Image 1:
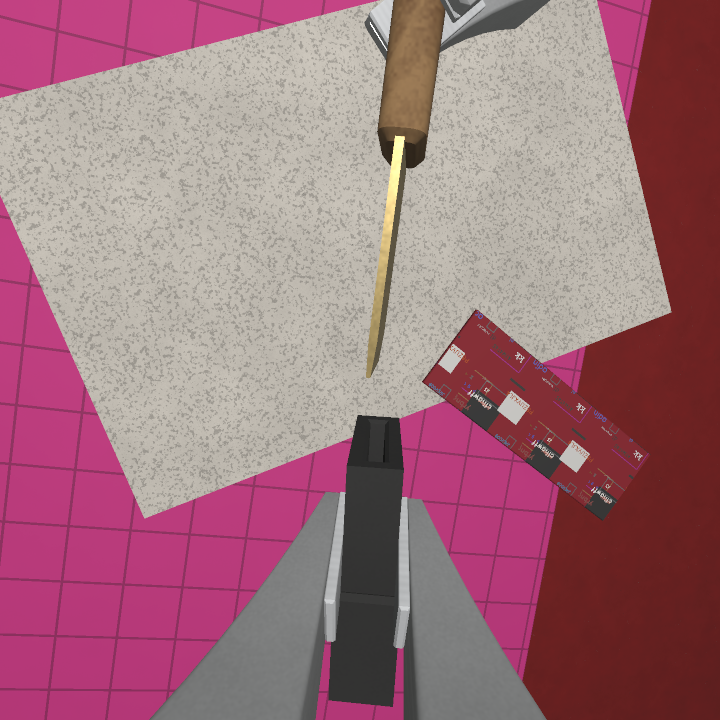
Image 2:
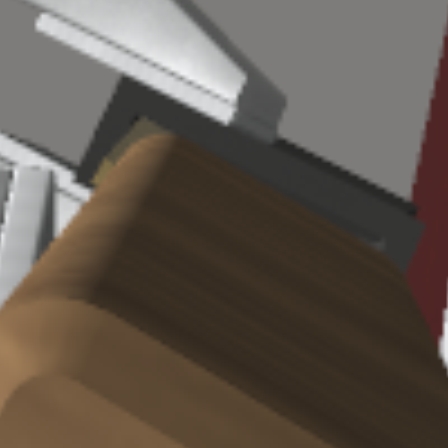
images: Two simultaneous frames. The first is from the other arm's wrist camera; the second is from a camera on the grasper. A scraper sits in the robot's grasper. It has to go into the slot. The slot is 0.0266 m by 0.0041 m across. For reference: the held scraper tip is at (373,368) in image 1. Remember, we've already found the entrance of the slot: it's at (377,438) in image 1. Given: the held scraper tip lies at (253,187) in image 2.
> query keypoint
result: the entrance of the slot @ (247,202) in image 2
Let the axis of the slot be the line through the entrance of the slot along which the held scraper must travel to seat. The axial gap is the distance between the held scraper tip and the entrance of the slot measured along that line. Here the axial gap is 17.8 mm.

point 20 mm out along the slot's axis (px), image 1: (381,359)
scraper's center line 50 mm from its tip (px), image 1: (402,149)
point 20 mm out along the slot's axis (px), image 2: (247,209)
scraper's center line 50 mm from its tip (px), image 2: (249,262)
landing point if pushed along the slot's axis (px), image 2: (253,182)
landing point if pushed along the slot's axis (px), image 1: (368,437)

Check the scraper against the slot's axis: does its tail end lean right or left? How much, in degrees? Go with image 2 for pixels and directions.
0 degrees

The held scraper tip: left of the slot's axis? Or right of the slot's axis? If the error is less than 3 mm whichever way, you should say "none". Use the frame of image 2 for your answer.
none

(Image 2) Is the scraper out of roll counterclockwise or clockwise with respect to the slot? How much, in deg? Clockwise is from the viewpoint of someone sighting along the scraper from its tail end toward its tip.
clockwise, 3 degrees

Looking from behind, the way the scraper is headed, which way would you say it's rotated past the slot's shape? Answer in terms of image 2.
Clockwise.

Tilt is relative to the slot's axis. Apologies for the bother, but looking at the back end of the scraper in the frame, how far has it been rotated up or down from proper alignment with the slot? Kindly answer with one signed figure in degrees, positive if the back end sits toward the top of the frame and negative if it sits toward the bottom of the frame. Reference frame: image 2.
-4°

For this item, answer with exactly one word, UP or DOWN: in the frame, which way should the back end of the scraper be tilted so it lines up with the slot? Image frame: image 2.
UP

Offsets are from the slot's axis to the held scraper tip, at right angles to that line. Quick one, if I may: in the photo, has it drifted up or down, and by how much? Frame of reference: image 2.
Up, 2.0 mm

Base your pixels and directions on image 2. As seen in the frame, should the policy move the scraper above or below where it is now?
Below

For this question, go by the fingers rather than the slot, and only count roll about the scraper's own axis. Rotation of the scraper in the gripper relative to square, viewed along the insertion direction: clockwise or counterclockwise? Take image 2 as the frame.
Clockwise
